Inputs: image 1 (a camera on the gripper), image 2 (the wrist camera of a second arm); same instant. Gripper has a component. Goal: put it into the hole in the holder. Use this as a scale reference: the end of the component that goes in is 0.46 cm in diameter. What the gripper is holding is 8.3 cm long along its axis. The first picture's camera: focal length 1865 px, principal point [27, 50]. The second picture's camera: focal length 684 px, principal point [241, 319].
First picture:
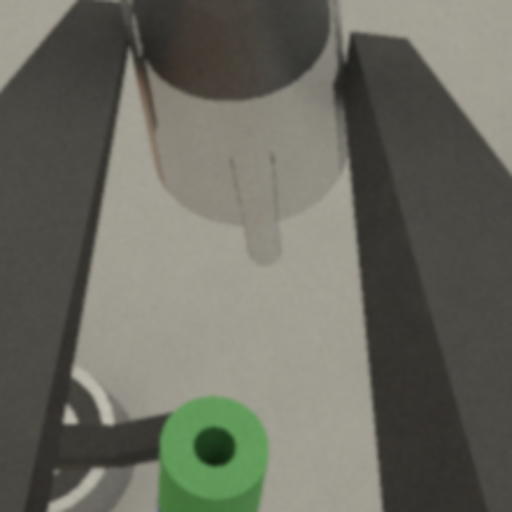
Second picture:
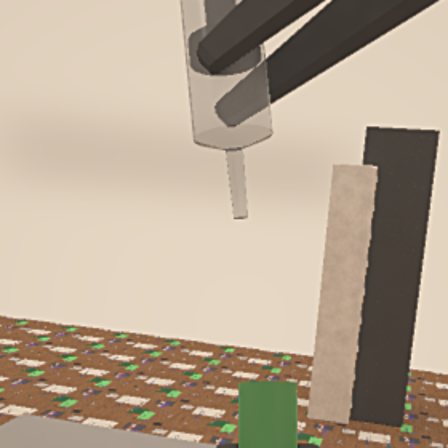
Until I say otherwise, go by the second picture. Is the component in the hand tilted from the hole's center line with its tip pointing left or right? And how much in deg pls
Right, 5°

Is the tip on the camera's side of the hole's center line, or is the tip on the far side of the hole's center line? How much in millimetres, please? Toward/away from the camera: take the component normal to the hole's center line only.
Far side, 4 mm

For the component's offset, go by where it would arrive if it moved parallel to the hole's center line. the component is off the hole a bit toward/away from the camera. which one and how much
away, 4 mm

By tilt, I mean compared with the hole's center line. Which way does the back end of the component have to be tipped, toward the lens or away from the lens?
Away from the lens

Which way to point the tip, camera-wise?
Toward the camera.

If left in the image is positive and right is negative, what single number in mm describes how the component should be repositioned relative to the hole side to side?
-6 mm

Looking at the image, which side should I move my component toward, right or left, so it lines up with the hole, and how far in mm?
Right, 6 mm

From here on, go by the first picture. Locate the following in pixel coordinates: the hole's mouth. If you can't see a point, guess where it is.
[214, 446]

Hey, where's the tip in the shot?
[264, 252]

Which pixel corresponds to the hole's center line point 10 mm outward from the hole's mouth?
[218, 416]

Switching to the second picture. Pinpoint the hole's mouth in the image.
[267, 383]

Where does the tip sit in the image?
[240, 218]

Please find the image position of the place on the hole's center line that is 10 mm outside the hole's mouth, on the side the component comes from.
[267, 341]

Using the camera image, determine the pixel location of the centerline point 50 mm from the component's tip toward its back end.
[222, 22]

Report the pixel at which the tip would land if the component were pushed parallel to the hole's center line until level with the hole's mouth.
[240, 384]

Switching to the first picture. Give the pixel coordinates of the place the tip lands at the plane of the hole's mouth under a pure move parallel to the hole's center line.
[243, 400]
